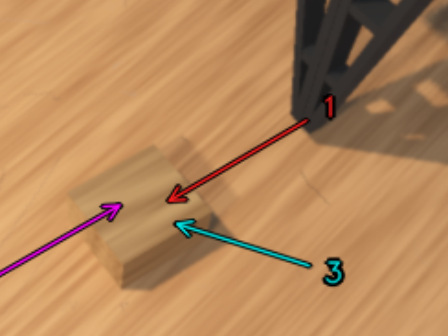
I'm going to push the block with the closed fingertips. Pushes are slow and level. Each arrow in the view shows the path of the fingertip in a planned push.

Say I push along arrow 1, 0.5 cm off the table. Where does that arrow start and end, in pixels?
From (306, 120) to (169, 200)

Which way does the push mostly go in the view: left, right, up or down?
left

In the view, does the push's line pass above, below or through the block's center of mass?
Through it

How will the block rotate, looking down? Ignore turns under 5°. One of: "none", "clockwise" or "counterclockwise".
none
